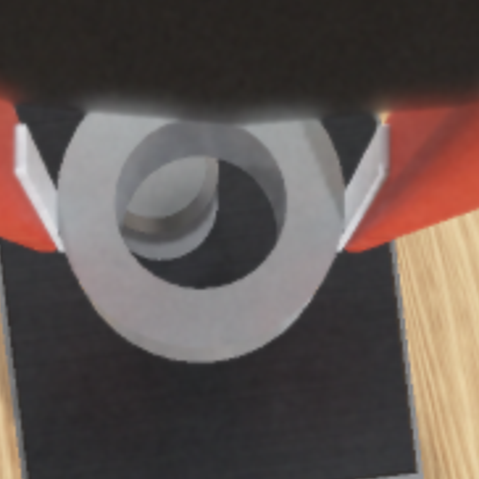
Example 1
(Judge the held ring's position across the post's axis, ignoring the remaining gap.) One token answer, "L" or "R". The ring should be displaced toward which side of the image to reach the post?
L

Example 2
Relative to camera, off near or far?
Near

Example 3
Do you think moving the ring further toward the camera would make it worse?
Yes
